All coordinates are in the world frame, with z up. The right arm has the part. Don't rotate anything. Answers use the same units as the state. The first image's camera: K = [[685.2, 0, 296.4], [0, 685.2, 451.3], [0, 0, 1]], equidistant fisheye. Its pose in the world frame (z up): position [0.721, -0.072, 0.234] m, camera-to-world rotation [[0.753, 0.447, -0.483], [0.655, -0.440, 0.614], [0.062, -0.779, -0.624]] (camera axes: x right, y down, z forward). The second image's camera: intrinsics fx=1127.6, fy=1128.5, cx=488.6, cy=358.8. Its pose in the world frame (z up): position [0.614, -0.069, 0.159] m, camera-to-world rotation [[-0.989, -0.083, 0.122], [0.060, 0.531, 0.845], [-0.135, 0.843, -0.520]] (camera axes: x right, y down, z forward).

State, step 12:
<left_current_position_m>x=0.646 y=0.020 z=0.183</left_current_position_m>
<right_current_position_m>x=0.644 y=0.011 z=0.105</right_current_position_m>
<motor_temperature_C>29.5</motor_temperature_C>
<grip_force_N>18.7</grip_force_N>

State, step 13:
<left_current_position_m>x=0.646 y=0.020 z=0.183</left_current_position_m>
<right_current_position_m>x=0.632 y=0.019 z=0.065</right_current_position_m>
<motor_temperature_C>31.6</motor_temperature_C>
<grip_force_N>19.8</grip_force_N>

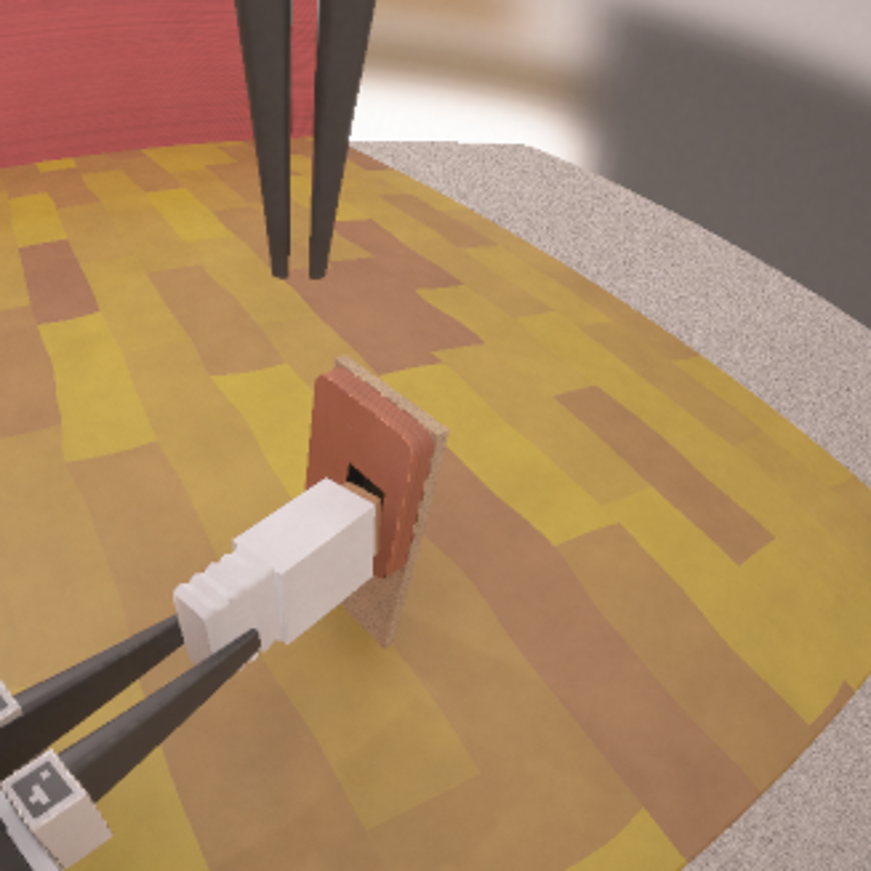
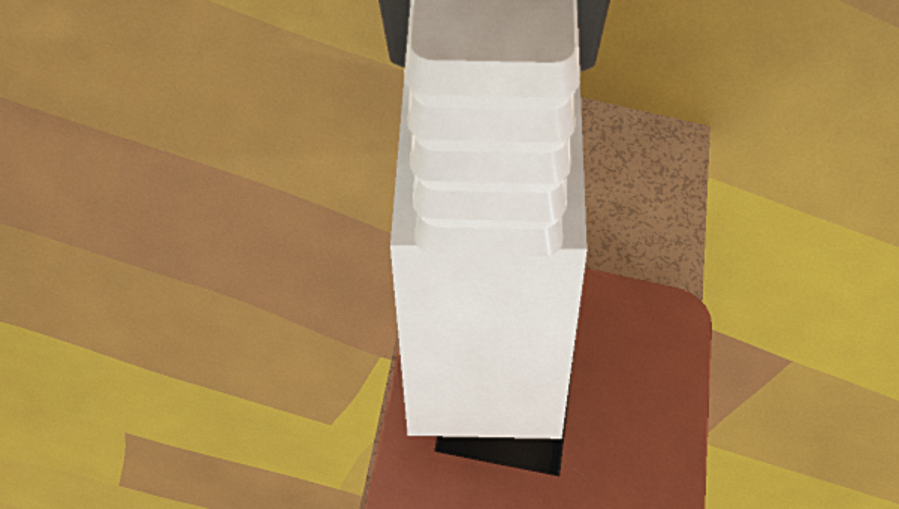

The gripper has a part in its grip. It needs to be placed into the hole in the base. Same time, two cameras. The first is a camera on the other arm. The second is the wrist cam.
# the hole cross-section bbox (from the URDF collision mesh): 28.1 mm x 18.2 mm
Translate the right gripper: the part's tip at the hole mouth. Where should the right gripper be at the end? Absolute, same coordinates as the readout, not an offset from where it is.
x=0.629 y=0.022 z=0.065
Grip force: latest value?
19.8 N
